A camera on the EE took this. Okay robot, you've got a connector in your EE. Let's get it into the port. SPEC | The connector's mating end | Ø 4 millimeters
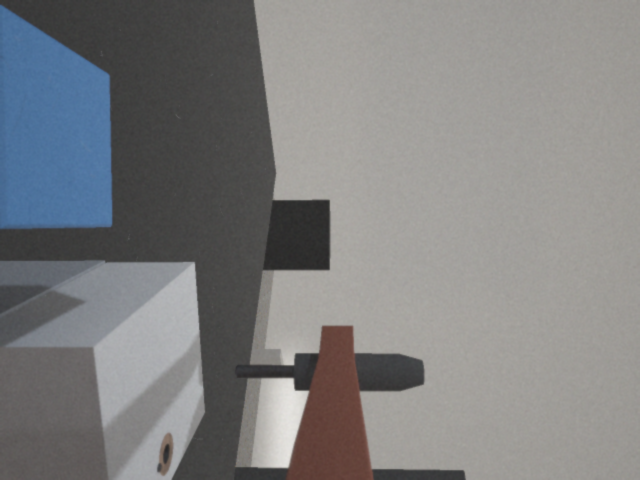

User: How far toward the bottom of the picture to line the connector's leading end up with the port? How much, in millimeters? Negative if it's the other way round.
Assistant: +21.3
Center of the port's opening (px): [166, 453]
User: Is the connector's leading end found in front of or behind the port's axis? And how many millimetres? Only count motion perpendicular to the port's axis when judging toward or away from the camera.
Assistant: 21.5 mm behind
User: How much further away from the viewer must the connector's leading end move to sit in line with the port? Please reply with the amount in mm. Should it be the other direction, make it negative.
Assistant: -21.5
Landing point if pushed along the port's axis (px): [198, 371]
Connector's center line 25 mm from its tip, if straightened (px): [318, 371]
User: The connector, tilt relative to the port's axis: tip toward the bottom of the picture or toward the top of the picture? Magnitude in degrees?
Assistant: 0°
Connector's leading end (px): [236, 371]
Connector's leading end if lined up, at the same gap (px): [212, 454]
